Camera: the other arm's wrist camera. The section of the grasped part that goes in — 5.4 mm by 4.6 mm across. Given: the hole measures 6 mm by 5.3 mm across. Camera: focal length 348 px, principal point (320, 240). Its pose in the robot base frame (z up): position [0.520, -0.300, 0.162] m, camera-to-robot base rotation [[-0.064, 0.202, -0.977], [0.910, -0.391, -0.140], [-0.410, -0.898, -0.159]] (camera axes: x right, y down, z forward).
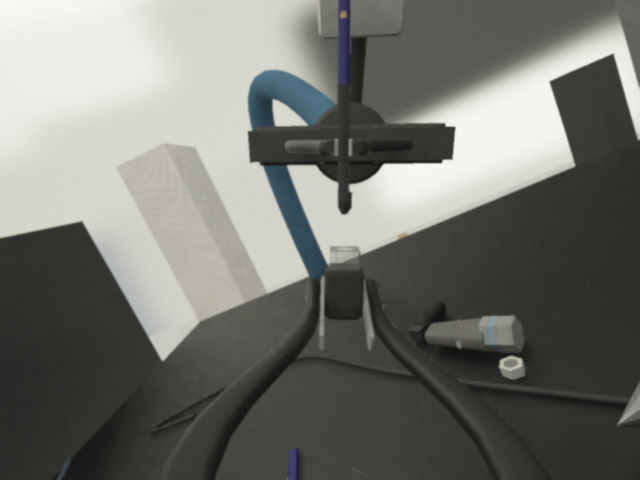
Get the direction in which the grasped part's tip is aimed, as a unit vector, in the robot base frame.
[-0.07, -0.40, -0.91]
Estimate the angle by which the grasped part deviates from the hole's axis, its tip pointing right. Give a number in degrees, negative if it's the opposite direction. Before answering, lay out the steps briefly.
Tip at (343, 214)
50 mm back along its center line: (344, 67)
If it were straight, that would be at (347, 69)
The difference has a component of 3.3 px left
At about 2.97 px/mm, that's 3.3 / 2.97 = 1.1 mm
Its tail end leans asin(1.1 / 50) = 1° that way, so its tip points right
So: 1
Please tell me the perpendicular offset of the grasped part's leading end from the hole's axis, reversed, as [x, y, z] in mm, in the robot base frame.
[13.6, 0.4, -0.3]
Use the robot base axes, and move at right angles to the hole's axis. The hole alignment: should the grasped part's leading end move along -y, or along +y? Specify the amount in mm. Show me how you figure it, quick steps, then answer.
Move right ≈ 0.6 mm, along [0.01, 0.91, -0.42]
Move to the far side ≈ -13.6 mm, along [-1.00, 0.01, 0.01]
y: 0.6 × 0.91 + -13.6 × 0.01 = 0.4 mm
So: +y, 0.4 mm
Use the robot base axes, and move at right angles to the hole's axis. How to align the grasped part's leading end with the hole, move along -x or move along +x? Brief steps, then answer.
Move right ≈ 0.6 mm, along [0.01, 0.91, -0.42]
Move to the far side ≈ -13.6 mm, along [-1.00, 0.01, 0.01]
x: 0.6 × 0.01 + -13.6 × -1.0 = 13.6 mm
So: +x
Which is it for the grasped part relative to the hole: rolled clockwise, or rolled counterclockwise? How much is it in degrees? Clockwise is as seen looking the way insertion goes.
Hard to tell from this view: probably between 15° clockwise and 18° counterclockwise. A closer look or another angle would help.
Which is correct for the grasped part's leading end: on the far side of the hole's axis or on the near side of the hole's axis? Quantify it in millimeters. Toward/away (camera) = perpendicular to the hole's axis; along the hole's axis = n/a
far side, 13.6 mm
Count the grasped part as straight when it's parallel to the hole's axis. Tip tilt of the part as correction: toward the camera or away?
As correction, the tip should be tilted 3° toward the camera.
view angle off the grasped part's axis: 79°
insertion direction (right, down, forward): [-0.01, 0.98, 0.21]
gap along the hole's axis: 10.0 mm
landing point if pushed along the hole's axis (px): (343, 240)
